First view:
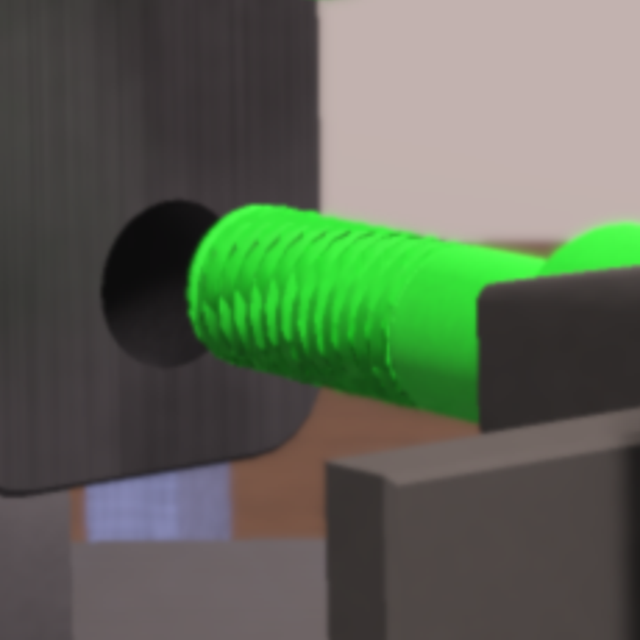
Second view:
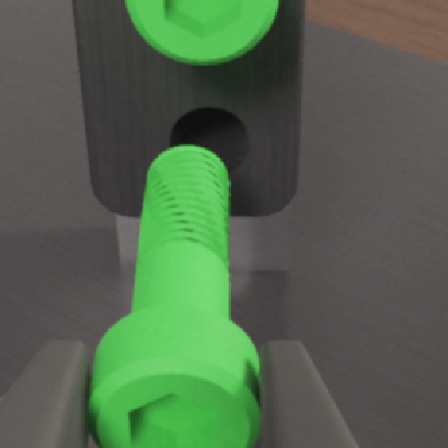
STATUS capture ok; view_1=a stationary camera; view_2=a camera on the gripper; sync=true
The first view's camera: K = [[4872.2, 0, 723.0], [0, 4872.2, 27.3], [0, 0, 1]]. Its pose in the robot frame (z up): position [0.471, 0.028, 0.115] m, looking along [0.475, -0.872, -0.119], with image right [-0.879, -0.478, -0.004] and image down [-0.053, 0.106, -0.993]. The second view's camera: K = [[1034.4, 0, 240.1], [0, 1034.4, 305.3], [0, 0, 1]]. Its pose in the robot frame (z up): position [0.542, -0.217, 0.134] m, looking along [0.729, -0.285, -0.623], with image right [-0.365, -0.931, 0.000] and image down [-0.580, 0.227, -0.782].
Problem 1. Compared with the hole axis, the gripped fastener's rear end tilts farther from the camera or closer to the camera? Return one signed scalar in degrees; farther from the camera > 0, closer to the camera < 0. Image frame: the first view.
0
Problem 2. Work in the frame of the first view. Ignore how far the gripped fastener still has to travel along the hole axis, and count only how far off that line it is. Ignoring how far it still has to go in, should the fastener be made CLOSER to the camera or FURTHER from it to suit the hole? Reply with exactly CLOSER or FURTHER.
FURTHER
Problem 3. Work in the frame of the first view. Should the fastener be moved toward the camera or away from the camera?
away from the camera
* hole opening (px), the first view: [172, 283]
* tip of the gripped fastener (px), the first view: [252, 285]
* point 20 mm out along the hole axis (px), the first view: [332, 320]
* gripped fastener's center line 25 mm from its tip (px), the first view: [467, 332]
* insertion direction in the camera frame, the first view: [-0.65, -0.09, 0.75]
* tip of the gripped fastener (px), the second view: [188, 180]
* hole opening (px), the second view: [209, 143]
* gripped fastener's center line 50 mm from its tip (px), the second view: [173, 428]
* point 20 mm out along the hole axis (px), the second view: [207, 213]
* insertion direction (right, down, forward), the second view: [-0.01, -0.62, 0.78]
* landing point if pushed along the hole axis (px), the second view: [191, 131]
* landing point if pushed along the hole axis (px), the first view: [139, 260]
